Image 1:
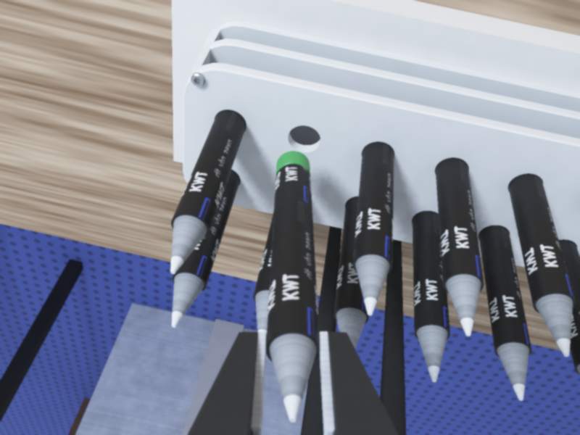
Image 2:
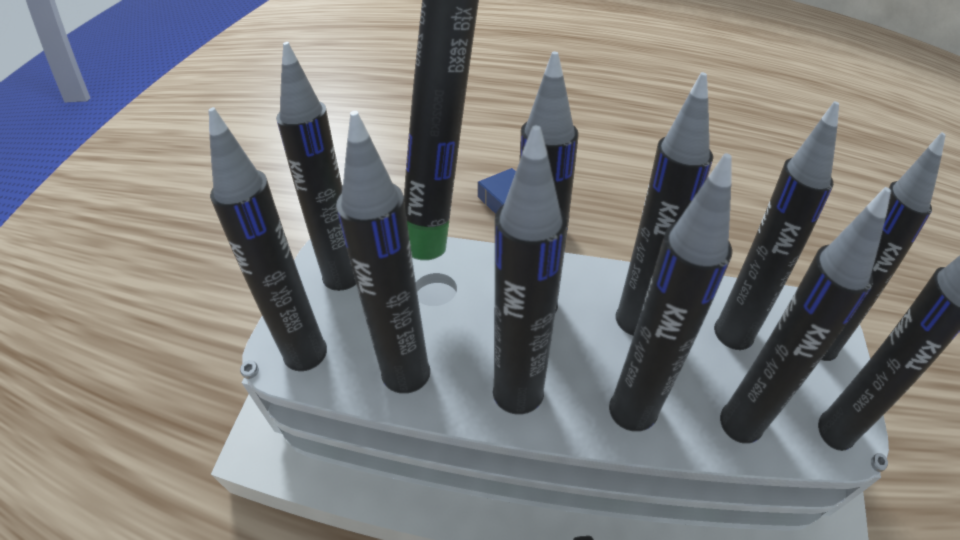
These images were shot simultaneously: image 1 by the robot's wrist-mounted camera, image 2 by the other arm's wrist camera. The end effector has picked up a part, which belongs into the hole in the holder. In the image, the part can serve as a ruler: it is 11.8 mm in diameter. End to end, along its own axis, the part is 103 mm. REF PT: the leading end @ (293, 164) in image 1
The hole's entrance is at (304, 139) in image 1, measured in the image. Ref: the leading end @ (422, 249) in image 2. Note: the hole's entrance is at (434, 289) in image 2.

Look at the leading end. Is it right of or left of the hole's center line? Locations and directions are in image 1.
left
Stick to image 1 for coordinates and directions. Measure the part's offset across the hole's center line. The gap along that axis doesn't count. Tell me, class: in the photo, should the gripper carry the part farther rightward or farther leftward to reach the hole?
It should carry it farther rightward.
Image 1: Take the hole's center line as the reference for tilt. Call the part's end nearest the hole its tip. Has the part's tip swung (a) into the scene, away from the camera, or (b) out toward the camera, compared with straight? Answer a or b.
a
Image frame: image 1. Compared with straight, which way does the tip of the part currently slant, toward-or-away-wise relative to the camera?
Away from the camera
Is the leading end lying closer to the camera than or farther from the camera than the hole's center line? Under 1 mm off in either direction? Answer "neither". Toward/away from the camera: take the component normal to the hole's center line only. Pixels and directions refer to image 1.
neither
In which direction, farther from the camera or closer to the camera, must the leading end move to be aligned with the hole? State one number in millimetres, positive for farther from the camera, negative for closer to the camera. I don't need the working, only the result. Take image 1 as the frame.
-0.4
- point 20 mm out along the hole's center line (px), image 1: (296, 174)
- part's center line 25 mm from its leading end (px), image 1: (293, 202)
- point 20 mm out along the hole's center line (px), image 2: (428, 235)
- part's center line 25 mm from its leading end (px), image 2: (431, 160)
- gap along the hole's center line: 15.1 mm
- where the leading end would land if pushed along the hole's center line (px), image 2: (427, 289)
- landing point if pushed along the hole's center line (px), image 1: (298, 138)
